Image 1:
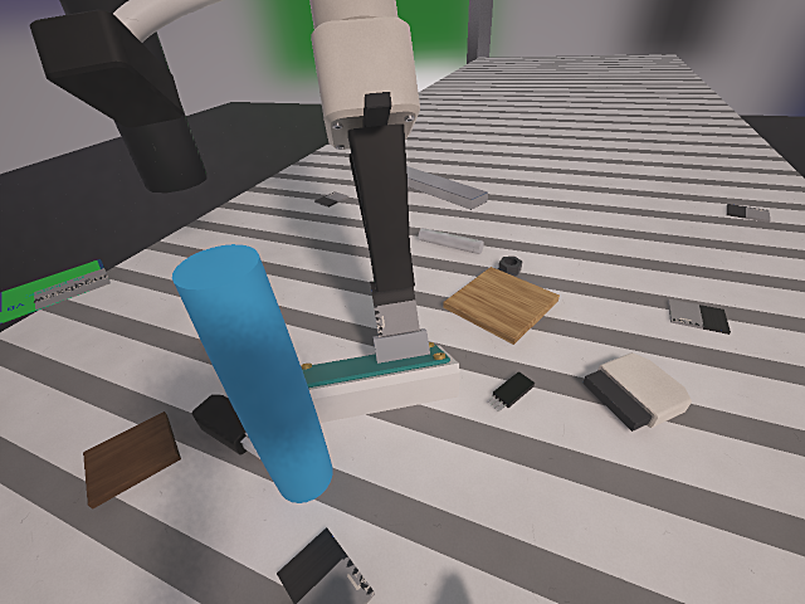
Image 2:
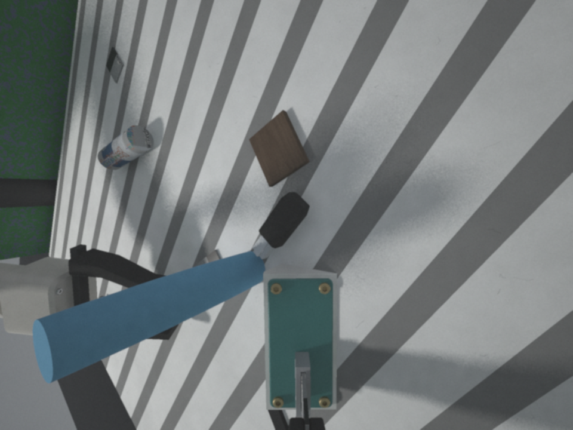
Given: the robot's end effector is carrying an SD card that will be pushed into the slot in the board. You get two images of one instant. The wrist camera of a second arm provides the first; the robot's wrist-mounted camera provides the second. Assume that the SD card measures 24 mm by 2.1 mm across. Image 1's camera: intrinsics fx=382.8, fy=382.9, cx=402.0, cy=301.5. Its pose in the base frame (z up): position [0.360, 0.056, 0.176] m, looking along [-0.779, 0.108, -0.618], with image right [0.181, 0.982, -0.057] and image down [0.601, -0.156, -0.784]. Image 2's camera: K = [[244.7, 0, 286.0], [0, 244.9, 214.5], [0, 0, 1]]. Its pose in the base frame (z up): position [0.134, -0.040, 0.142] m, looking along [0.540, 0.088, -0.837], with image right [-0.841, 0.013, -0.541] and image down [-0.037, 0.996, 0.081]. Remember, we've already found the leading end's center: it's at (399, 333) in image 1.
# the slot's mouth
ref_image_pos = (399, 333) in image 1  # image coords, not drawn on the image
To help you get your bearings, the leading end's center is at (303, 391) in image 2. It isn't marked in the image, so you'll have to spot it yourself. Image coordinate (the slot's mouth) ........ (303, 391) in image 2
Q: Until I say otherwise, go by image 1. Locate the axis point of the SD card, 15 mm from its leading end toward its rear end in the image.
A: (395, 307)
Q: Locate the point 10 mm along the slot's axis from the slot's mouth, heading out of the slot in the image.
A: (397, 316)
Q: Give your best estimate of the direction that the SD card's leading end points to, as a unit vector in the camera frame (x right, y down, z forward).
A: [0.15, 0.98, 0.11]
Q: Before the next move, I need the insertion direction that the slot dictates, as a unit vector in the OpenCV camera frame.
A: [0.14, 0.98, 0.11]
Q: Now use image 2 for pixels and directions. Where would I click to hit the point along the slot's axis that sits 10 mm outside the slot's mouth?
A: (304, 406)
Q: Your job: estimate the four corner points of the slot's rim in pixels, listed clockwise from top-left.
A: (300, 372), (305, 372), (305, 411), (301, 411)
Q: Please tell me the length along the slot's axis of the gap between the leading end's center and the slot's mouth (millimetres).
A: 0.2
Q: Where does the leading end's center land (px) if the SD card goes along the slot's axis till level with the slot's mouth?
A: (303, 391)
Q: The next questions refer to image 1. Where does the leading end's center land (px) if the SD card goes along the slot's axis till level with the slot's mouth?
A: (399, 333)
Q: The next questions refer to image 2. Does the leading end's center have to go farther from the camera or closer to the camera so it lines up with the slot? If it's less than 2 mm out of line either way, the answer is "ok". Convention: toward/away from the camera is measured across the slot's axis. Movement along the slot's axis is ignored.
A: ok
